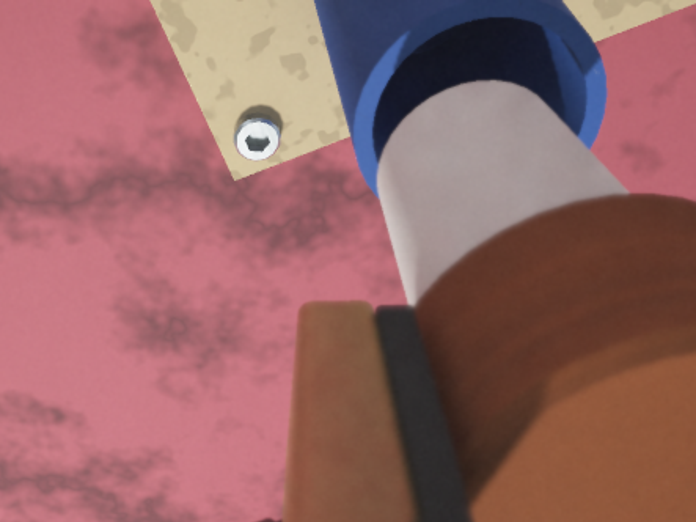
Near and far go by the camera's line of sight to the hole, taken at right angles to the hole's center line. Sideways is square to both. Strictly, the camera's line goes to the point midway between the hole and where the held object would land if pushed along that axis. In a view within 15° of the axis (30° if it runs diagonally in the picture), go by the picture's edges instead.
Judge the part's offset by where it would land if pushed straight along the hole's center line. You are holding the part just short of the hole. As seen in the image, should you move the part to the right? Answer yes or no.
Yes

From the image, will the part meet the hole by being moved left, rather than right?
No

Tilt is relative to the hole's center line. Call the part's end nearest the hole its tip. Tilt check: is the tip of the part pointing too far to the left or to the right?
left

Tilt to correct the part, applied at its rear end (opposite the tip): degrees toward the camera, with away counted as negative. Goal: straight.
3.0°
